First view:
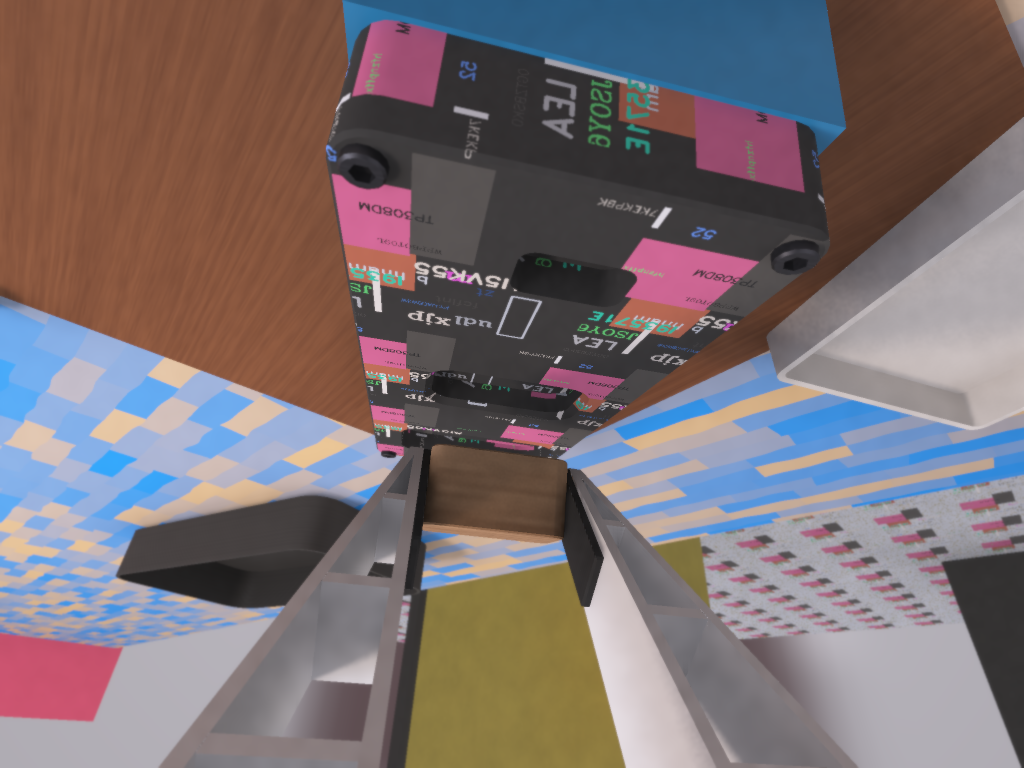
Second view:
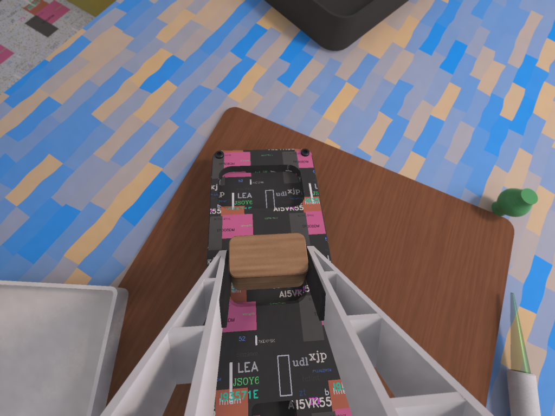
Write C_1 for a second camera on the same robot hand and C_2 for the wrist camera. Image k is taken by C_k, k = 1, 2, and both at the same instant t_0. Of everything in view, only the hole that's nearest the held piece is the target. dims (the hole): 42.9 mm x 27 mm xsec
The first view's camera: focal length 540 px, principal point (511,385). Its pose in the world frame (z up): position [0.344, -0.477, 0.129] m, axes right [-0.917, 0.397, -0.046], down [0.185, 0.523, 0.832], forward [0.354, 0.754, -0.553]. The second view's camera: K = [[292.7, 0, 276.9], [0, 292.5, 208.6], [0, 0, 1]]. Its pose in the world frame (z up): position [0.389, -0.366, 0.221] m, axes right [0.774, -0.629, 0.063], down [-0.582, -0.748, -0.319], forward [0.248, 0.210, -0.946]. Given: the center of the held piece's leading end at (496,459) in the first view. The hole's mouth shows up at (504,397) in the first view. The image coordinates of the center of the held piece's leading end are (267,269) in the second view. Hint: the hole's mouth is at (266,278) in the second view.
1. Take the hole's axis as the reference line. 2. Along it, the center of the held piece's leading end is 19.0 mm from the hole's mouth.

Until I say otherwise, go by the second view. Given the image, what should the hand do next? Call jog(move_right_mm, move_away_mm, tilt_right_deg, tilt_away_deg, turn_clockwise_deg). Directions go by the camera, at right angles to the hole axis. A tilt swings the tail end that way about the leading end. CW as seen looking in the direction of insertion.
jog(-0.6, 1.2, 0, 0, 0)

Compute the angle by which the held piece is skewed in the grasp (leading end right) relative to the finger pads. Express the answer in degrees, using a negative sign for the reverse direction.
0
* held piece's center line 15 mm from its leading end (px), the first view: (491,513)
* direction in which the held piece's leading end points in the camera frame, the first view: [0.09, -0.93, 0.35]
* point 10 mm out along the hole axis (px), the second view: (266,272)
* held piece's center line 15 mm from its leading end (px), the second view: (268,258)
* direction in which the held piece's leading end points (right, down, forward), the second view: [-0.04, 0.52, 0.85]
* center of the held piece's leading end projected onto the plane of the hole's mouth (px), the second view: (267,280)
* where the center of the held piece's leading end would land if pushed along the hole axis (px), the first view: (503,396)

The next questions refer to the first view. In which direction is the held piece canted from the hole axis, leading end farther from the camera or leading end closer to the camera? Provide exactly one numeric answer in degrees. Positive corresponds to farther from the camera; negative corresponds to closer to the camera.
0
